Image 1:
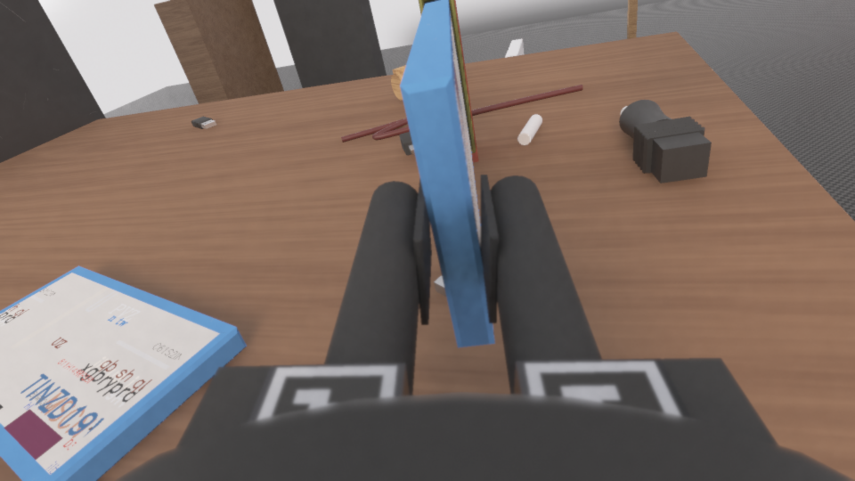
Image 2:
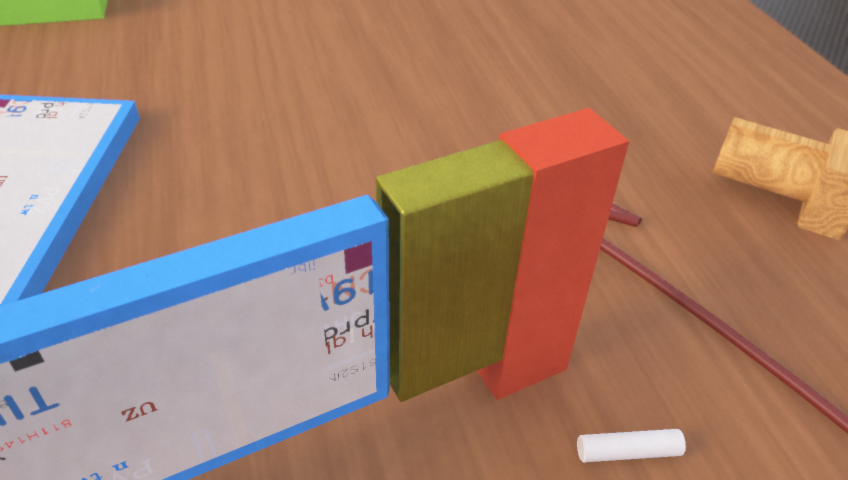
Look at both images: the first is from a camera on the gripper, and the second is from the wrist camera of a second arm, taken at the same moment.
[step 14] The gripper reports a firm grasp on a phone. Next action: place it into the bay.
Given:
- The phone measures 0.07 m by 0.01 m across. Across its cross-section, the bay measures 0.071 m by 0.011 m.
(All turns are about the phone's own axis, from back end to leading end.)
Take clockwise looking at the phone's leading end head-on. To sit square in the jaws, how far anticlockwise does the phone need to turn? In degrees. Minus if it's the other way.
7
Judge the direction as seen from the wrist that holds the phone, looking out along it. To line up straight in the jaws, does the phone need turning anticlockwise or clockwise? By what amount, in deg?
Clockwise, 7°
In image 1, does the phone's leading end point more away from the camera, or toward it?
Away
